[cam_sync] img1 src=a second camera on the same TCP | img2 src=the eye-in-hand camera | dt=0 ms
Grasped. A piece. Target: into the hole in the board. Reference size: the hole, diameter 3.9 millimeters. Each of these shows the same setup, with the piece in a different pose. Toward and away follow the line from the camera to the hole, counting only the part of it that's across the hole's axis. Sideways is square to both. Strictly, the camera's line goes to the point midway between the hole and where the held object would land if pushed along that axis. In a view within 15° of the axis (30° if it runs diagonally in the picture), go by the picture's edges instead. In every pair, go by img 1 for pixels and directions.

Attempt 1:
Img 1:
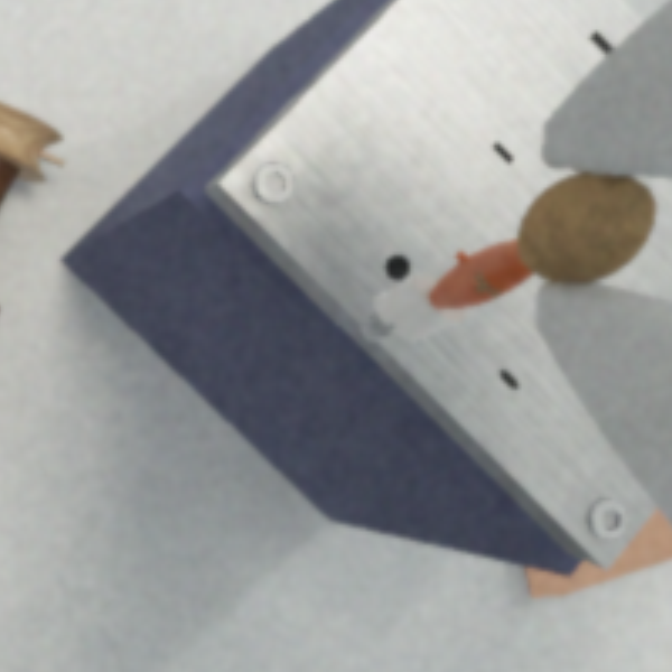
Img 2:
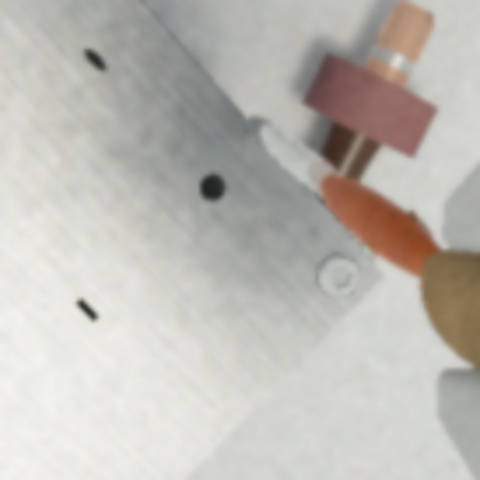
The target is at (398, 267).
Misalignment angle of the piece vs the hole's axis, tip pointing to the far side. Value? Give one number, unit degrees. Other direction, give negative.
1

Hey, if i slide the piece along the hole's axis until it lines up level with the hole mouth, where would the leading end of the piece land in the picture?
(367, 329)

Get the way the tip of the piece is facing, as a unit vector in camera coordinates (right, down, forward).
[-0.28, 0.25, 0.93]

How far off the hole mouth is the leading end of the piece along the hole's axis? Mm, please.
3.1 mm

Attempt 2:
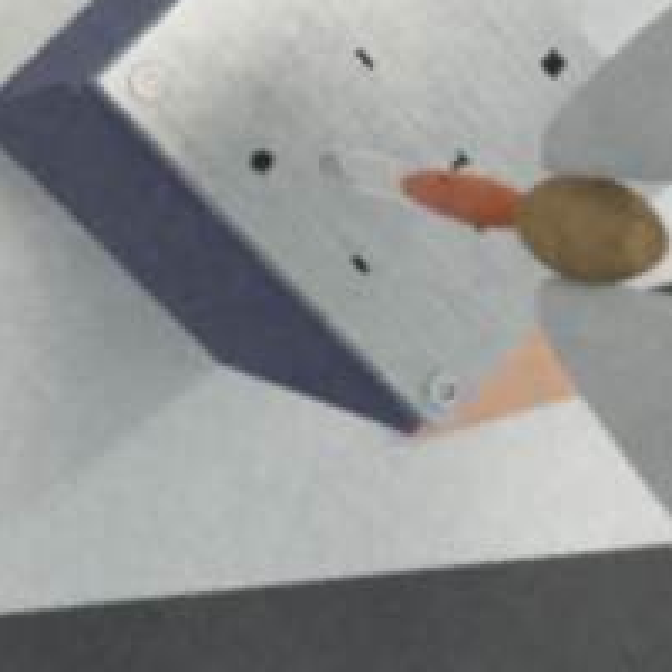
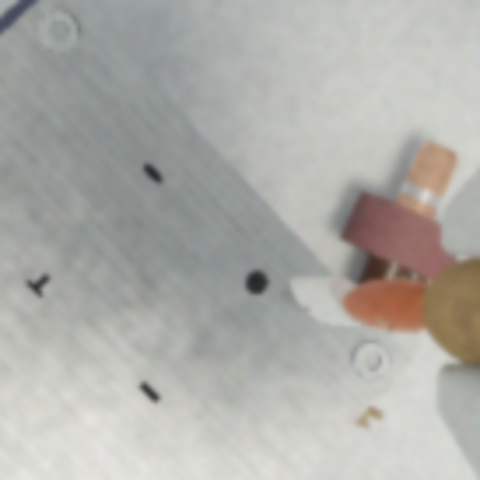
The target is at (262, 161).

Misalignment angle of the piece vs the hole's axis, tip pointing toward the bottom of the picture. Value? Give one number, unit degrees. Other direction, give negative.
-2

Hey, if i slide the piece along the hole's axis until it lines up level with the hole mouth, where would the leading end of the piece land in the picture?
(278, 154)

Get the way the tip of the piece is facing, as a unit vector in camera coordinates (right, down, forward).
[-0.37, -0.06, 0.93]

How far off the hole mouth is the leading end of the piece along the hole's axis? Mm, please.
29.5 mm

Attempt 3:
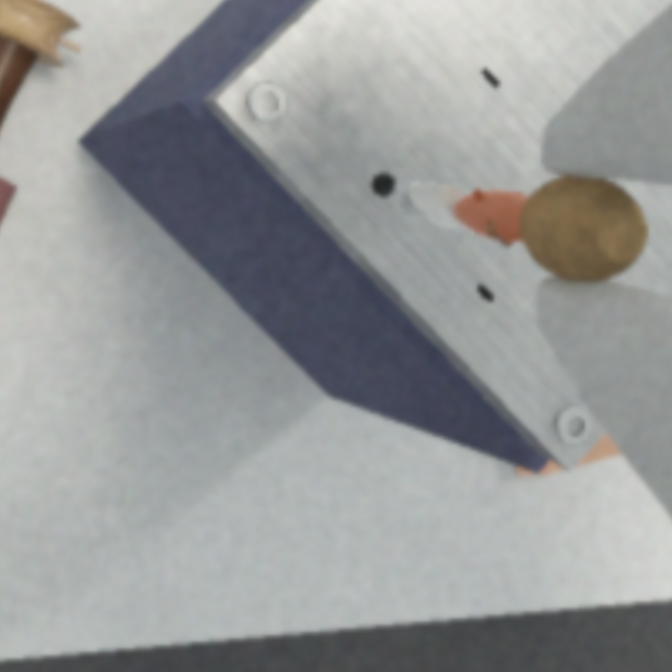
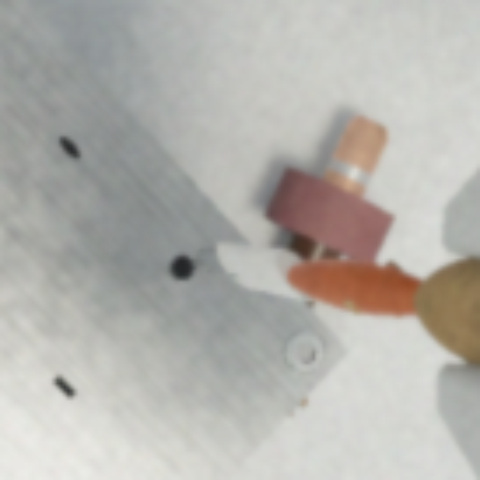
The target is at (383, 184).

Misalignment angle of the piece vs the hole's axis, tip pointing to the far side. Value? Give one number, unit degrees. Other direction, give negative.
4

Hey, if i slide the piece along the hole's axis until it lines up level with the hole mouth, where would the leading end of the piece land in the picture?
(386, 196)

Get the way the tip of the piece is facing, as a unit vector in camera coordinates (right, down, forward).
[-0.20, 0.01, 0.98]

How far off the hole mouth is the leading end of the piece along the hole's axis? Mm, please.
13.9 mm

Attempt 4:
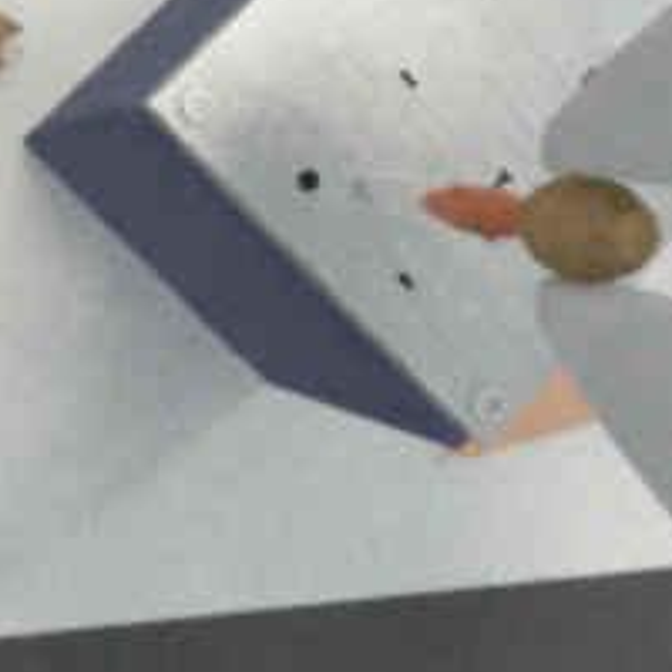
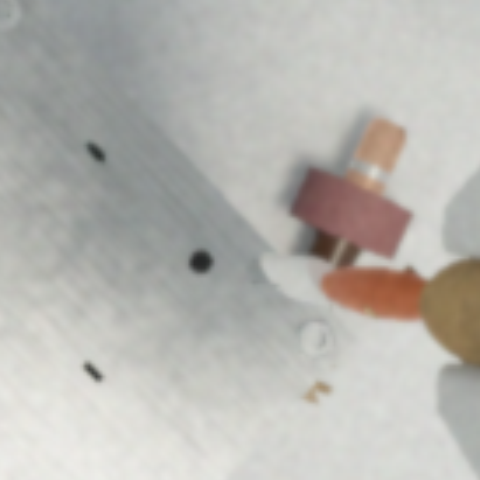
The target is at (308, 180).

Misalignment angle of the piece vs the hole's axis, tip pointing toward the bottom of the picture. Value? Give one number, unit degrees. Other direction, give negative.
0

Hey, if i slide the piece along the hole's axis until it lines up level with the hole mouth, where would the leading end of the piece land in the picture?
(308, 180)

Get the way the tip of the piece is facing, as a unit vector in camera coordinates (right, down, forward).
[-0.30, -0.01, 0.95]

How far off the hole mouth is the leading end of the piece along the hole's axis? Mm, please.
31.8 mm

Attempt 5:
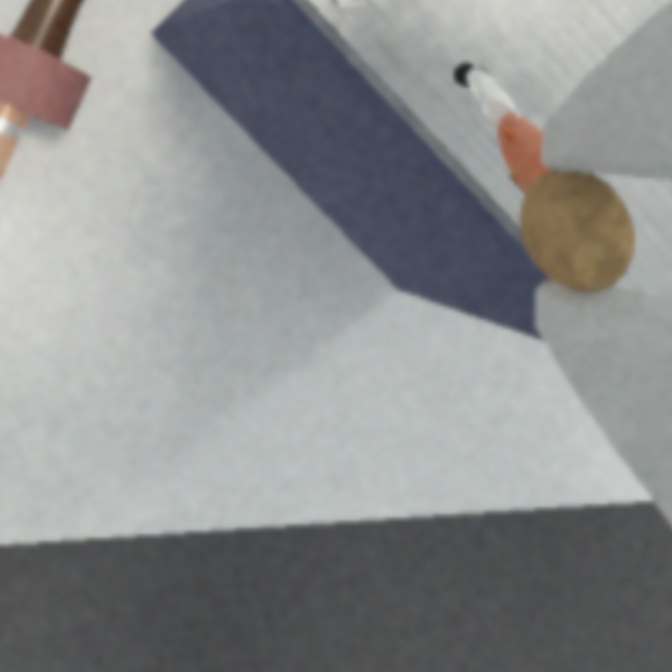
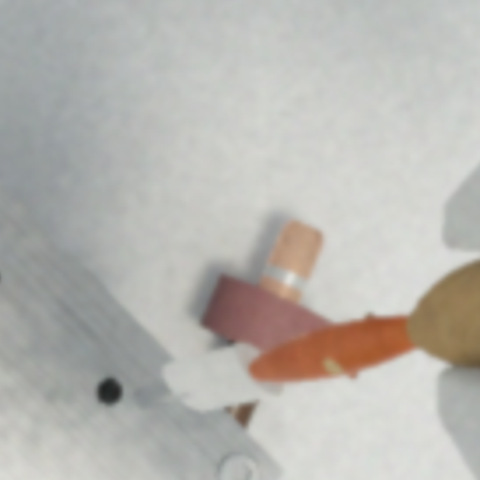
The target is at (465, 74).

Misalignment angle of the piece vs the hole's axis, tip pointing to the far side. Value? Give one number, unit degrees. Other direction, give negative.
8

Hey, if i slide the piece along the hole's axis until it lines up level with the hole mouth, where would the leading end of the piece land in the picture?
(456, 73)

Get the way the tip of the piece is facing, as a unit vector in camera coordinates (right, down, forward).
[-0.07, -0.23, 0.97]

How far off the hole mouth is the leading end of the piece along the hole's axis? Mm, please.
12.4 mm

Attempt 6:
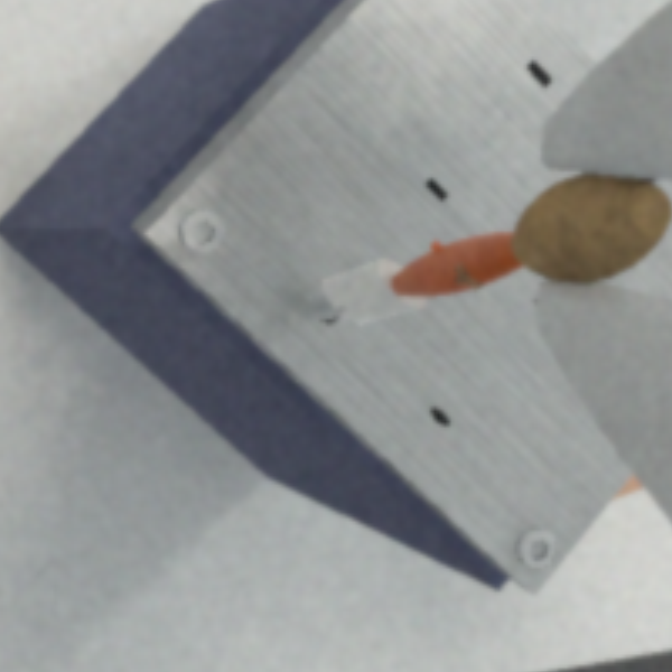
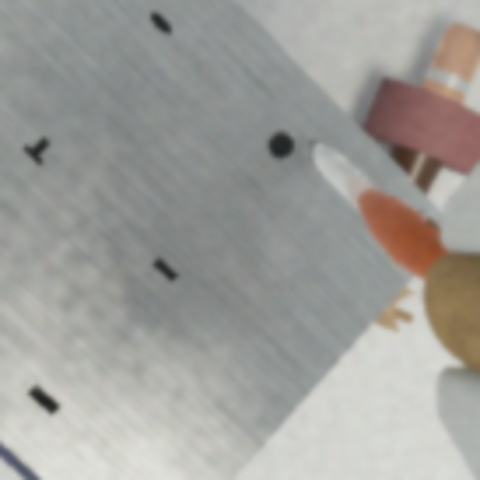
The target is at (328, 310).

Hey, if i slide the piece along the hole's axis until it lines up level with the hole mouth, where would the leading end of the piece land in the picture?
(305, 306)

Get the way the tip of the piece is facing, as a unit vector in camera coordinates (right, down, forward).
[-0.39, 0.21, 0.89]

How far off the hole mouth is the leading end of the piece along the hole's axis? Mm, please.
4.6 mm
